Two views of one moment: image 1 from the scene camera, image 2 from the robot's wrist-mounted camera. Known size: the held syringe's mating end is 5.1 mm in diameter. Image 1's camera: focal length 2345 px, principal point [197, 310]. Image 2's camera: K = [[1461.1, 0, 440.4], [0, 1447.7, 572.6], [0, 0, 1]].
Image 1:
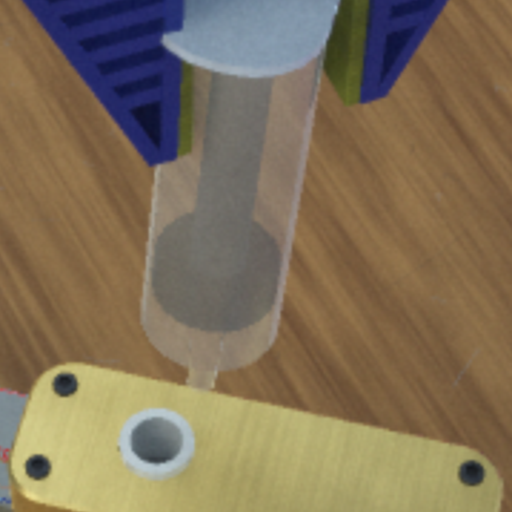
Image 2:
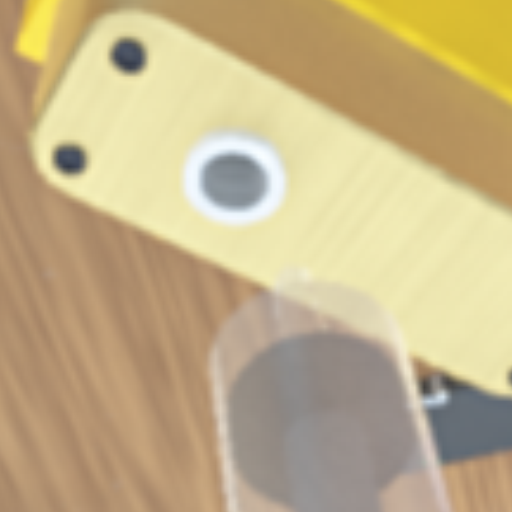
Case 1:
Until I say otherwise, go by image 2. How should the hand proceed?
Tilt the held syringe's rear end 6 degrees left and 5 degrees farther from the camera, pivoting on its tip. Move the held syringe 6.9 mm left and 1.3 mm closer to the camera. Then guide it straight in.

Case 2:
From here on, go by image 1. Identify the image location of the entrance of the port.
[156, 440]

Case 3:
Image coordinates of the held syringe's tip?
[200, 382]

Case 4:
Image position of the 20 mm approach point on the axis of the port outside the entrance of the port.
[155, 374]

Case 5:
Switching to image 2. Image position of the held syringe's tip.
[292, 280]

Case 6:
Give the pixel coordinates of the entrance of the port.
[234, 182]

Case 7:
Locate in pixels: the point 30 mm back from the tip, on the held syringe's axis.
[325, 446]

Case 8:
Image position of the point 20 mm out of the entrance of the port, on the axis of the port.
[230, 287]

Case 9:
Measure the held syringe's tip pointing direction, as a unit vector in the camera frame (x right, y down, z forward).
[-0.18, -0.70, 0.69]

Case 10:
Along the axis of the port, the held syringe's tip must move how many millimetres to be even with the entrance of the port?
16.7 mm

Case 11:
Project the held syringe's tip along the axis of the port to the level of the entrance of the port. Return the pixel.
[291, 193]

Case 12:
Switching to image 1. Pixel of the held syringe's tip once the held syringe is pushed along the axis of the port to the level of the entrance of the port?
[200, 437]

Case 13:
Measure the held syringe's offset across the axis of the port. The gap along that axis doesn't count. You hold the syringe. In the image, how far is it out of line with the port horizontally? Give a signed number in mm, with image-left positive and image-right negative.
-7.0 mm

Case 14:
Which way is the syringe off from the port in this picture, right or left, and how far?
Right, 7.0 mm

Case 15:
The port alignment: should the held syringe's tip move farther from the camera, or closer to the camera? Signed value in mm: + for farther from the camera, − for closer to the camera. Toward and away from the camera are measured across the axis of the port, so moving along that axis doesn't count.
-0.5
